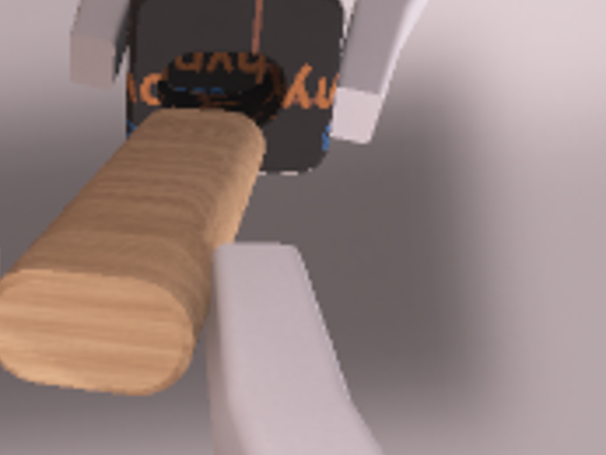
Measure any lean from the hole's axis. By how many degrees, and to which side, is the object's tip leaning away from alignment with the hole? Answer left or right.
8 degrees, right

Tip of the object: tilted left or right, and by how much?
Right by 8°

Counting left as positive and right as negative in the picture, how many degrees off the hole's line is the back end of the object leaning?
8°

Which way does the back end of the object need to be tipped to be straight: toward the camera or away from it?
The back end needs to be tipped away from the camera.

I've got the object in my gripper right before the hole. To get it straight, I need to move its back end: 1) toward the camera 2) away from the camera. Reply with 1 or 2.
2

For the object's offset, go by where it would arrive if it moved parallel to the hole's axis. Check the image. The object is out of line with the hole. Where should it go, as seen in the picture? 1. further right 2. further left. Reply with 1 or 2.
1

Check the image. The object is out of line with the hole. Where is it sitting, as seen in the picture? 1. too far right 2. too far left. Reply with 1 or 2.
2

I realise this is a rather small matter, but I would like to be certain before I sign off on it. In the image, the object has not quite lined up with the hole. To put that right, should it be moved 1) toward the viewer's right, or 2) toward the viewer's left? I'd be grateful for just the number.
1
